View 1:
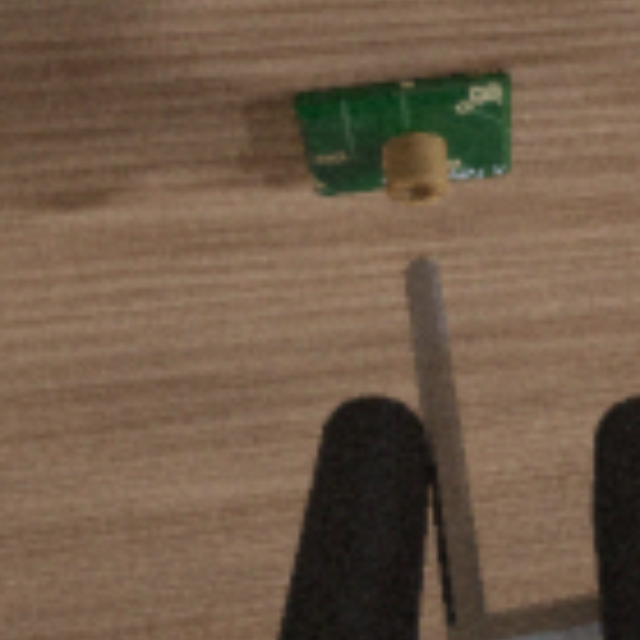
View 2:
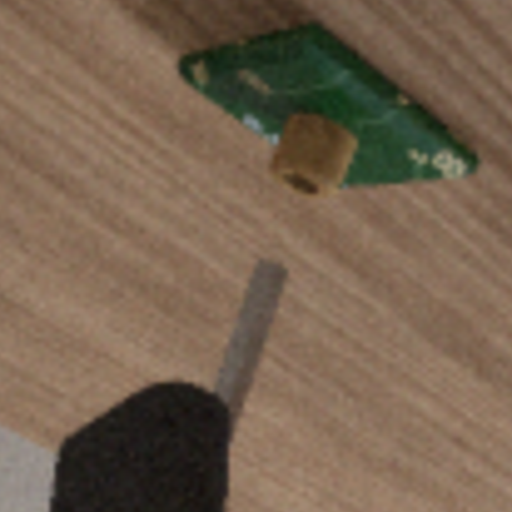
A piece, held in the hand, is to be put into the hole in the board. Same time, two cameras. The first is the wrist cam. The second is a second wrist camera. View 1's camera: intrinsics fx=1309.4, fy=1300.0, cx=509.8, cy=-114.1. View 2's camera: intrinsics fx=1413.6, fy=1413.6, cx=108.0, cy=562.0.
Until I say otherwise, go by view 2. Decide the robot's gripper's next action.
Swing the piece's back end 4° left and 2° away from the camera, pivoting on its tip. Shift the piece 0.5 mm left and 1.5 mm away from the camera. Then slide it straight in.

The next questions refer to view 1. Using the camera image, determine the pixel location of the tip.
(420, 265)

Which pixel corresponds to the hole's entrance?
(418, 193)

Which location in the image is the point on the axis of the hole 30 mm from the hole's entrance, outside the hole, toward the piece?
(449, 521)

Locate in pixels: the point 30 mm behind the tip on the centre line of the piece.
(466, 618)

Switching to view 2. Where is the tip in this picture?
(272, 266)

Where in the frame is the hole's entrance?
(300, 184)

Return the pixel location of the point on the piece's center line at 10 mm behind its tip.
(235, 376)

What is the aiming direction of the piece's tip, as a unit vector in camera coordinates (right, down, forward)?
[0.33, -0.94, 0.09]

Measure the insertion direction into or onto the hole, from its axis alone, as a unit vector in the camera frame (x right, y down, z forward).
[0.39, -0.92, 0.05]

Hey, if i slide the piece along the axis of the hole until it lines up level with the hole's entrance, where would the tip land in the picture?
(308, 180)

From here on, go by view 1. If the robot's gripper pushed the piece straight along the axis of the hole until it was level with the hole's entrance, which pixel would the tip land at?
(413, 186)

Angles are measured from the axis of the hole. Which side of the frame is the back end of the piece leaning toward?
Right

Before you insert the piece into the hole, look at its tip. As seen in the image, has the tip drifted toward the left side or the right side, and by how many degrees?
The left side, 2 degrees
